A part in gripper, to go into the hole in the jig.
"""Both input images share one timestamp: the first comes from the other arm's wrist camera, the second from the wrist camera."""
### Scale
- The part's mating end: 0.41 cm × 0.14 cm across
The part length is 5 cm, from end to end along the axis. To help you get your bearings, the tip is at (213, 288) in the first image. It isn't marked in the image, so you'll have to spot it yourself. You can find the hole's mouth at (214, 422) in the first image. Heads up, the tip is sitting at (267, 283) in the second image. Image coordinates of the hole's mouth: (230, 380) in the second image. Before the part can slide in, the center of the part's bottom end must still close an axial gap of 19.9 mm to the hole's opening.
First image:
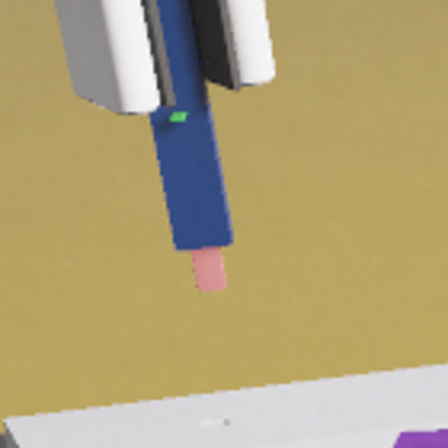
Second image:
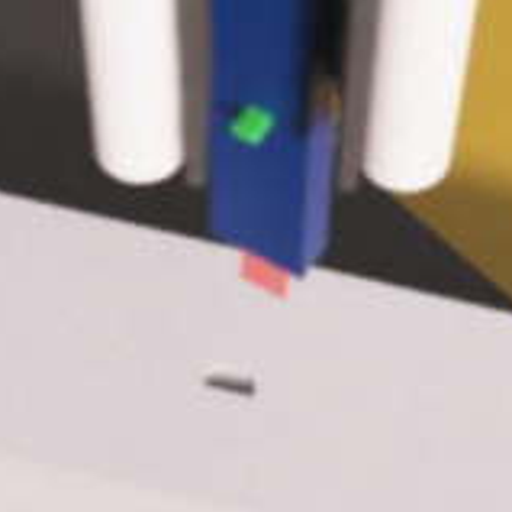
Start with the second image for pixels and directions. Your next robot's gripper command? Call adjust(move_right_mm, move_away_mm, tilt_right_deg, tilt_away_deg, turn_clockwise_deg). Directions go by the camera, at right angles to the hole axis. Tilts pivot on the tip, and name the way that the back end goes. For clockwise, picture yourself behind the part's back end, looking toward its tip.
adjust(-0.6, 1.2, 7, 1, -21)
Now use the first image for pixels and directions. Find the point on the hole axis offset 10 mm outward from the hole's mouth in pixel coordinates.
(210, 355)
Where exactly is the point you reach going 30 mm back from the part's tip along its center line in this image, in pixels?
(172, 71)
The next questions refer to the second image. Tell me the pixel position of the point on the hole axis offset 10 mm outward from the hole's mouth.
(246, 326)
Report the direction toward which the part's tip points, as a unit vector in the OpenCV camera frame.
[-0.02, 0.55, 0.84]
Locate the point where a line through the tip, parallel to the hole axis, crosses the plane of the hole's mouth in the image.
(234, 394)
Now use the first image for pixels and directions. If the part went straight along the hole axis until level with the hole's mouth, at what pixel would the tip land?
(220, 424)
